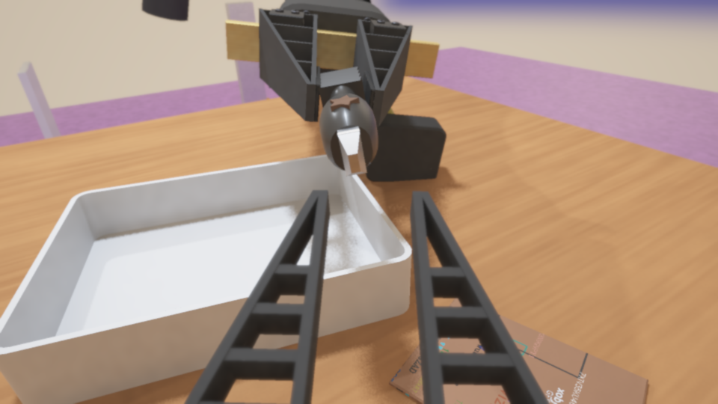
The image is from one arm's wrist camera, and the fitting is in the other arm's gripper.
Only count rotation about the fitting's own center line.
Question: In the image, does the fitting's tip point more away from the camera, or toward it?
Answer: Toward

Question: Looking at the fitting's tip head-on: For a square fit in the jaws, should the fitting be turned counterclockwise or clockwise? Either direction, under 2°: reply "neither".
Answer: Clockwise

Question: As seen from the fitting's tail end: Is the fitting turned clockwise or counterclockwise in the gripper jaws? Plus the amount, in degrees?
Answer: Clockwise, 15.9°

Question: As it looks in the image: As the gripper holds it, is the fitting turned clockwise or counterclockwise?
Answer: Counterclockwise
